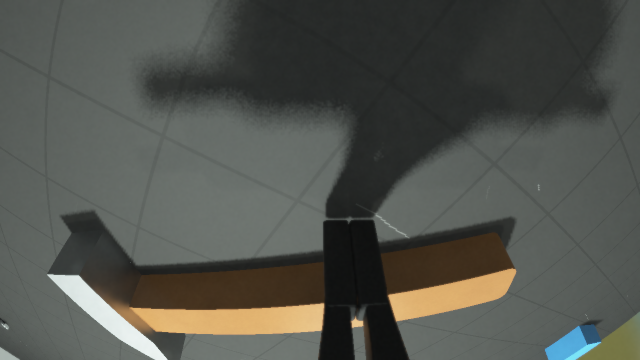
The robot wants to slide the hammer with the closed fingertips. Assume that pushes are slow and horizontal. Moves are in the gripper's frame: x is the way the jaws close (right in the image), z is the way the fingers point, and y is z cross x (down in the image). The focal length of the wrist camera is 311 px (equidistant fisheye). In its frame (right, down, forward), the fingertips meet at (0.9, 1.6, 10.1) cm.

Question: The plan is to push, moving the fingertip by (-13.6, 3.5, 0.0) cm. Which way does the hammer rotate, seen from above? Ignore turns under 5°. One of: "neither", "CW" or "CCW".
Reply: CCW

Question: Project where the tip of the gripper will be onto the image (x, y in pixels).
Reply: (73, 266)
